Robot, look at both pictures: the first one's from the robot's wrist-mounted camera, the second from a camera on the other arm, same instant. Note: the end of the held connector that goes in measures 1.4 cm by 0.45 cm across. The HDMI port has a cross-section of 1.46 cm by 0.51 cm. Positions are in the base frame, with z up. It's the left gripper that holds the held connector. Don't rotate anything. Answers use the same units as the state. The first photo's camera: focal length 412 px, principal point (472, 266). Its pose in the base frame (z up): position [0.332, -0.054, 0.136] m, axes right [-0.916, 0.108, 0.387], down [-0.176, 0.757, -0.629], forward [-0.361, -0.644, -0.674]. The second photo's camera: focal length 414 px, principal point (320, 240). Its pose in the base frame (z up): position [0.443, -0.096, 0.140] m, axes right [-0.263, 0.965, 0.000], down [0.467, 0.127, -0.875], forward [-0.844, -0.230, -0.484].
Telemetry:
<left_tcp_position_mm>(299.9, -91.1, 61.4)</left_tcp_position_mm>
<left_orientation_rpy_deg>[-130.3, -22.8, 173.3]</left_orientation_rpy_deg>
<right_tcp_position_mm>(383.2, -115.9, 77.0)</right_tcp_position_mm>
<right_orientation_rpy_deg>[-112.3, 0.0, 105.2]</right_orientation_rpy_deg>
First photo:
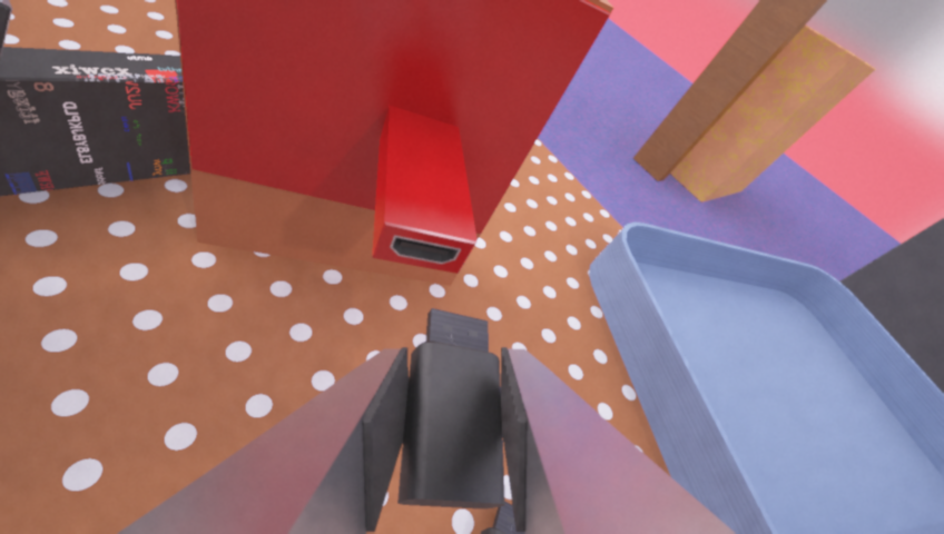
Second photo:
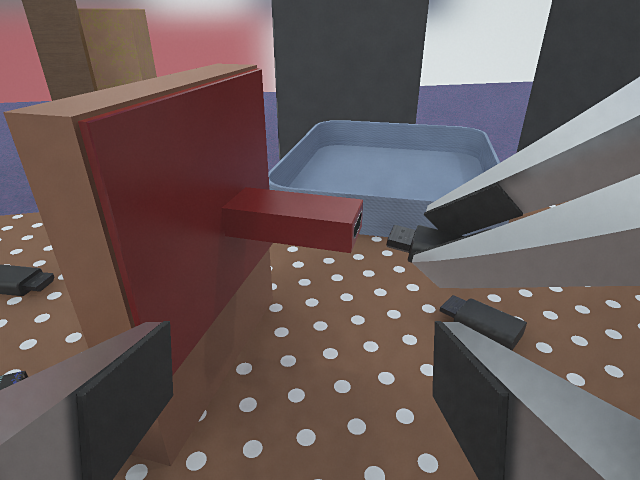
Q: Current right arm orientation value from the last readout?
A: [-112.3, 0.0, 105.2]
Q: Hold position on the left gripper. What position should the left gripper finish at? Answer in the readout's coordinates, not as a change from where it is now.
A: (299.9, -91.1, 61.4)
